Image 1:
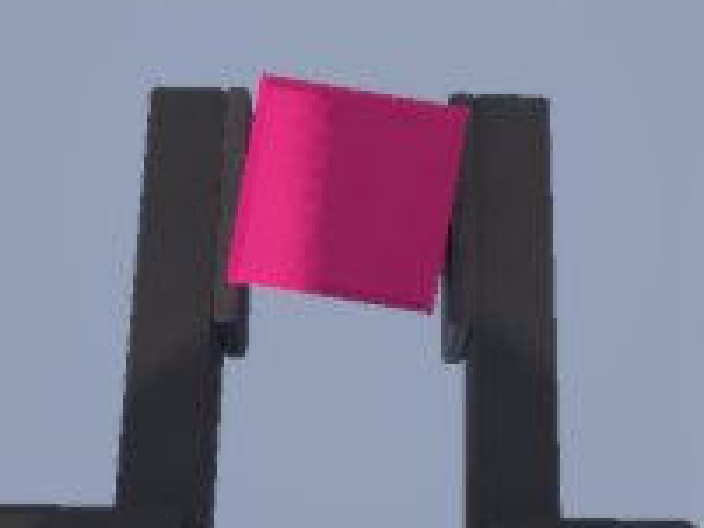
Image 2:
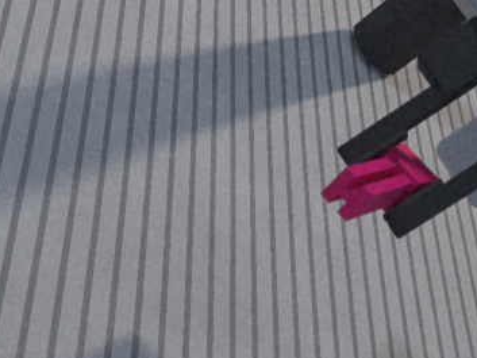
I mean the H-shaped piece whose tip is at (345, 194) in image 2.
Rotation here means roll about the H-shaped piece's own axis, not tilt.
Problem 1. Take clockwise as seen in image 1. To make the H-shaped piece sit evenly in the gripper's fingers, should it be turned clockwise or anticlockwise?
anticlockwise

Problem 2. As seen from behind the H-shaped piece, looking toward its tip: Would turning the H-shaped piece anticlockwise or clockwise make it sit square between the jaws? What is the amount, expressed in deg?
anticlockwise, 8.1°
